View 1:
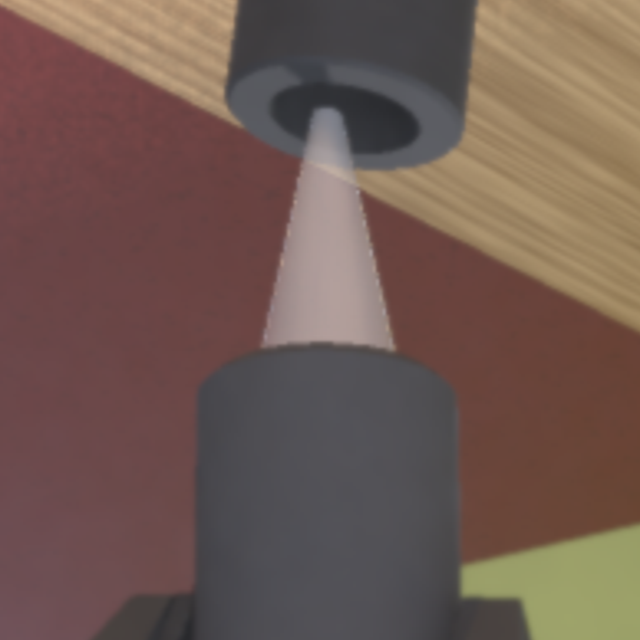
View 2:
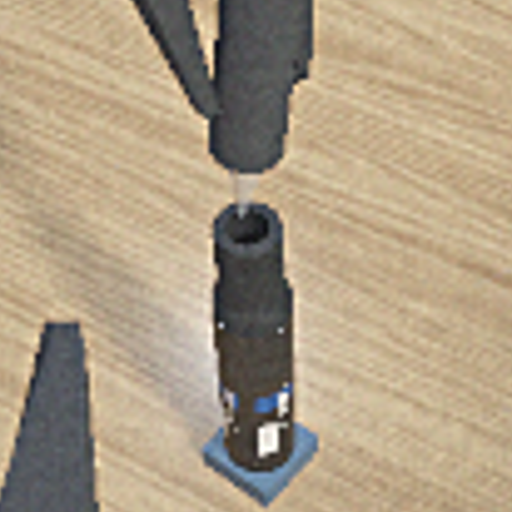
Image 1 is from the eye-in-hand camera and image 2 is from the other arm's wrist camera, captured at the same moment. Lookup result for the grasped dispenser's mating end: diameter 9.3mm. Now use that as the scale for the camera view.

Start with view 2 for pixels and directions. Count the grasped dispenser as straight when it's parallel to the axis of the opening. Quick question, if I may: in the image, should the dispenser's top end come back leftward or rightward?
It should come back 6.1° leftward.
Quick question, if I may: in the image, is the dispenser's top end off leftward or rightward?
It is off 6.1° rightward.
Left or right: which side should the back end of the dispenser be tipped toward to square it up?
Left
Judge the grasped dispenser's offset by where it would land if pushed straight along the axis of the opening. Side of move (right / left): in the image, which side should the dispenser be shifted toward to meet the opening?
Right
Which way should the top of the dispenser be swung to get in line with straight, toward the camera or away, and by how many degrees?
Toward the camera, 2.7°
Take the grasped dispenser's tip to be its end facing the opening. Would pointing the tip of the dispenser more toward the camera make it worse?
Yes
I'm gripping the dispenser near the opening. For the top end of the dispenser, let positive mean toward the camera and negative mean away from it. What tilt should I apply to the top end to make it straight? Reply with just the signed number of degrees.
2.7
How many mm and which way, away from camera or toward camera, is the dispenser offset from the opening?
2.9 mm away from the camera.
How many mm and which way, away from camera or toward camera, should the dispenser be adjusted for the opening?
2.9 mm toward the camera.
